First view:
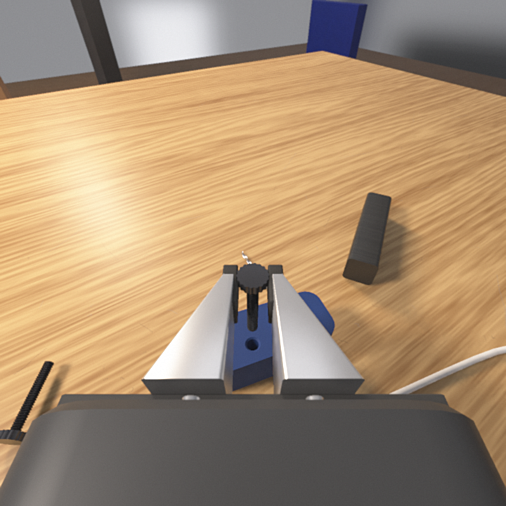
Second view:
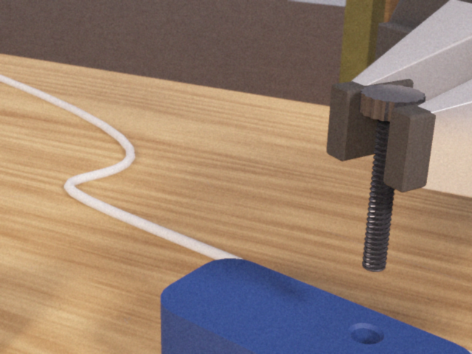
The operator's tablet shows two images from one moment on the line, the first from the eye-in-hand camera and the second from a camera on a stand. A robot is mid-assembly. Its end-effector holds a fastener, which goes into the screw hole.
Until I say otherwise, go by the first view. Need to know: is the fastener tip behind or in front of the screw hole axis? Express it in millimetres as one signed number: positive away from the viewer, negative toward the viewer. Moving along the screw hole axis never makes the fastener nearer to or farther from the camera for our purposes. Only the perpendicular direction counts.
0.0
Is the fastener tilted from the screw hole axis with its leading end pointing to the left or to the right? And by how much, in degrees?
0°
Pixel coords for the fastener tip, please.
(252, 327)
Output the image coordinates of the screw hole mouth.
(252, 344)
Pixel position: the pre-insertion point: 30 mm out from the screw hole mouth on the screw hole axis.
(252, 316)
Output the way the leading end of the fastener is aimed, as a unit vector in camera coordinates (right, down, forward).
[-0.01, 0.70, 0.71]
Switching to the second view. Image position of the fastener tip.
(373, 266)
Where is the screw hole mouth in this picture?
(365, 333)
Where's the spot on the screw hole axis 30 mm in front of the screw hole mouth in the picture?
(377, 228)
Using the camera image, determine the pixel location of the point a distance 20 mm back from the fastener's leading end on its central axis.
(382, 192)
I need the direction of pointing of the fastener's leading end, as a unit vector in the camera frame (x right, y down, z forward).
[-0.03, 0.92, 0.38]
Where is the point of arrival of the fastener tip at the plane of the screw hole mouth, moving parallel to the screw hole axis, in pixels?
(366, 333)
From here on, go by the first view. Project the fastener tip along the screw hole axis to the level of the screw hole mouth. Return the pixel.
(252, 344)
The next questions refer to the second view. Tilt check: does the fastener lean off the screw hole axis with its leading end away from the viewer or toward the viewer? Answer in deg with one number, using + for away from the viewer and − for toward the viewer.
0
